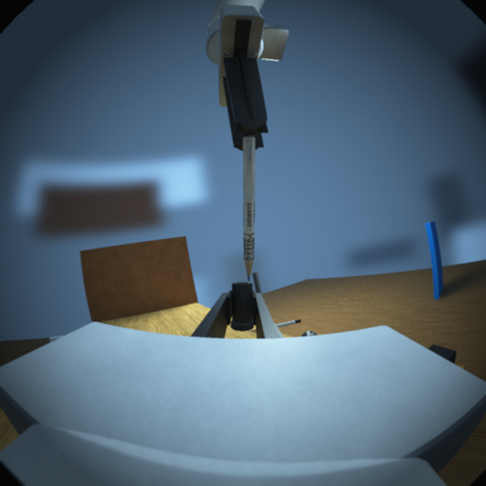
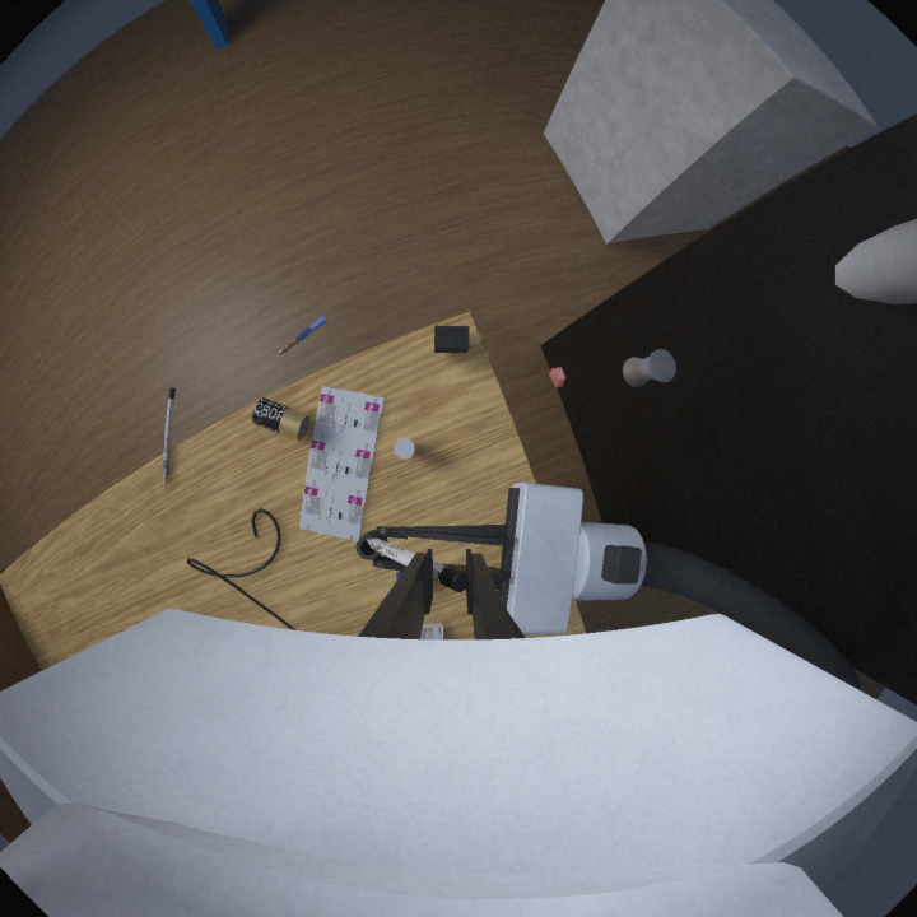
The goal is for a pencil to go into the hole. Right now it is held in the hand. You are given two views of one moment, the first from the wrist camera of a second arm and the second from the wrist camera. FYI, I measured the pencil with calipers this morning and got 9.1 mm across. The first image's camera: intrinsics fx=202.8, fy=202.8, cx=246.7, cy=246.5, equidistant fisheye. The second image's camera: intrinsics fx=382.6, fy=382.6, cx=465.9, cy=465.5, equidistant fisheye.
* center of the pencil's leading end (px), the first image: (248,281)
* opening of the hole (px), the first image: (242,283)
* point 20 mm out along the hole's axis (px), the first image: (242,260)
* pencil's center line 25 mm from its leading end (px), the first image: (248,255)
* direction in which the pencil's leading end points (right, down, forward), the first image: [0.00, 0.93, 0.36]
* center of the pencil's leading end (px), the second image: (367,540)
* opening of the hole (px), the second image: (368,547)
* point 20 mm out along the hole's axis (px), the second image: (363,551)
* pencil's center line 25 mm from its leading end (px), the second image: (377,545)
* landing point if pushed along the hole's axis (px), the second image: (367,539)
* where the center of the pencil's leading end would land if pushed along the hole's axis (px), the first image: (248,282)
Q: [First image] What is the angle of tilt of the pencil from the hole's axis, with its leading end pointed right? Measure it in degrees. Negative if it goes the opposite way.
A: 0
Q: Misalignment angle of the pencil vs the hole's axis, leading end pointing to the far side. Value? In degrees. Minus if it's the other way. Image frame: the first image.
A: 26
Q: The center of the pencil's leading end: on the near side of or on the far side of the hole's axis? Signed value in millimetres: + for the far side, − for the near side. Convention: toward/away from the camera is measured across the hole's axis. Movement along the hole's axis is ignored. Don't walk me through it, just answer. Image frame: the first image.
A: 1
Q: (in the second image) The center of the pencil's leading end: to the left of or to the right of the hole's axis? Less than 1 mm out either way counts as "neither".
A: neither
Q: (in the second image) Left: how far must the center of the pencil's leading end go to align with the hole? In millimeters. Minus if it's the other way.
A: 0
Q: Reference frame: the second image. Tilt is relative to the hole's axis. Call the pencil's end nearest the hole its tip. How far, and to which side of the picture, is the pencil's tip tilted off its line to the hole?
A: 26° to the left
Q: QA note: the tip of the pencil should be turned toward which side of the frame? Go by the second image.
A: Right
